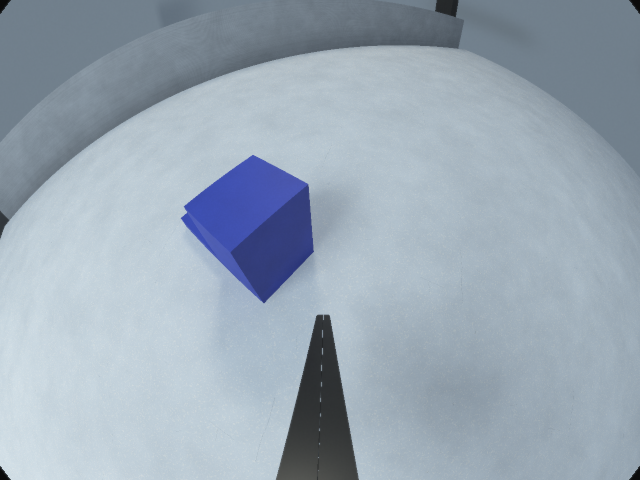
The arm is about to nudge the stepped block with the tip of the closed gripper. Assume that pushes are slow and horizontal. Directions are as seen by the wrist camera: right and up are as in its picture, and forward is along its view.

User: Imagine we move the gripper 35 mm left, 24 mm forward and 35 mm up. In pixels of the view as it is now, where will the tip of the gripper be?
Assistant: (262, 243)

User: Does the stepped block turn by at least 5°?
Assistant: No

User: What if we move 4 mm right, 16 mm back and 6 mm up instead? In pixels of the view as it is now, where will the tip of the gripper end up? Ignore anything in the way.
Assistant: (333, 315)

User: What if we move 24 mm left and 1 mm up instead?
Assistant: (273, 314)
